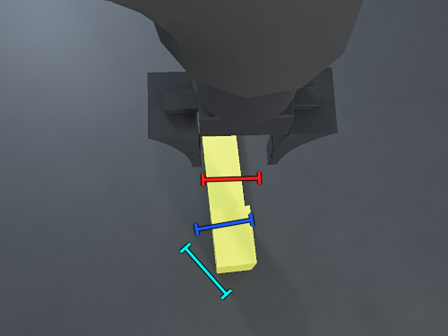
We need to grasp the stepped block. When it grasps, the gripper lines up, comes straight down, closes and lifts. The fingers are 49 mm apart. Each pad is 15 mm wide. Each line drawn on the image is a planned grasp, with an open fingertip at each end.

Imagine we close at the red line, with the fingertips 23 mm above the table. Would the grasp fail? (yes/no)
yes
